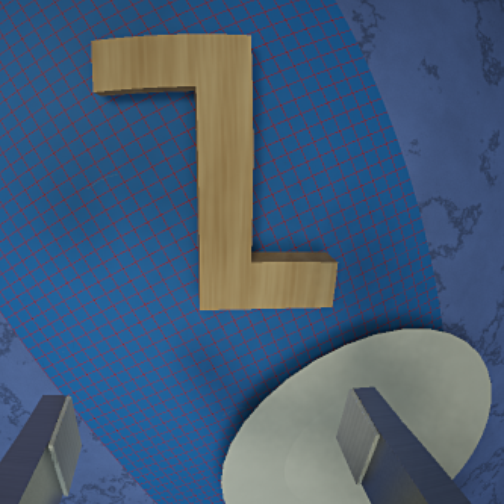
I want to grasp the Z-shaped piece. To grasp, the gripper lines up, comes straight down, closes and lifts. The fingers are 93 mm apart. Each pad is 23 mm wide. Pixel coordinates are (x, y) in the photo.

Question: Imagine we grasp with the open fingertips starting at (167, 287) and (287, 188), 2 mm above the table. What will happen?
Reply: It's held firmly, and lifts cleanly.
